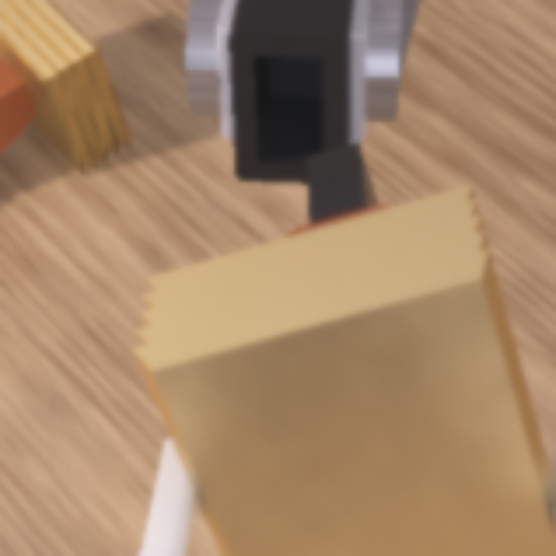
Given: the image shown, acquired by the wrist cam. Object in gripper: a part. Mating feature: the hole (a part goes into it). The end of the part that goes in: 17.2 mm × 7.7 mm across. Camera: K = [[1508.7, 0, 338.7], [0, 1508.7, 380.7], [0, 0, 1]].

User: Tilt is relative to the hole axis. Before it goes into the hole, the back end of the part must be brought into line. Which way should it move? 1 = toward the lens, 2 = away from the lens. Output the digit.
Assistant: 2
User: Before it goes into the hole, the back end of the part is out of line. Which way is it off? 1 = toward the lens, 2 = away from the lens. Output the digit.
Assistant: 1
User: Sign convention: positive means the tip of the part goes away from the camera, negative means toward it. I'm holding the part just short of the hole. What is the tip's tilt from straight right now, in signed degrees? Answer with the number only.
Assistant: 16
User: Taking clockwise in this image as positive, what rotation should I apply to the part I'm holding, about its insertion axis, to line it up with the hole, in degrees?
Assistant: +17°
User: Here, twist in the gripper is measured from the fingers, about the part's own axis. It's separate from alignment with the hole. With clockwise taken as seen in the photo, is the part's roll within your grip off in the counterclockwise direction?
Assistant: Yes
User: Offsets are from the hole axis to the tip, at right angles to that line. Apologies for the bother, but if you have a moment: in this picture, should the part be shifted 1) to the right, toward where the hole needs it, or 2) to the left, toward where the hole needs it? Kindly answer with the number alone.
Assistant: 2
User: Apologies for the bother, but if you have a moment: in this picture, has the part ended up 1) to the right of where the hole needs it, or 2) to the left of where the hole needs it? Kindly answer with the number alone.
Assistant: 1
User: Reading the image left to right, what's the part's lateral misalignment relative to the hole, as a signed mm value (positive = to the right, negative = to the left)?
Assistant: +10.4 mm
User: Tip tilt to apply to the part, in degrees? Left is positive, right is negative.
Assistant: -4°
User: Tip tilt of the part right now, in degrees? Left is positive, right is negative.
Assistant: +4°
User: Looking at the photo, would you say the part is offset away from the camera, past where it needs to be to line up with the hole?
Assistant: Yes
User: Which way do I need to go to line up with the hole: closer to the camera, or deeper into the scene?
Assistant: Closer to the camera.
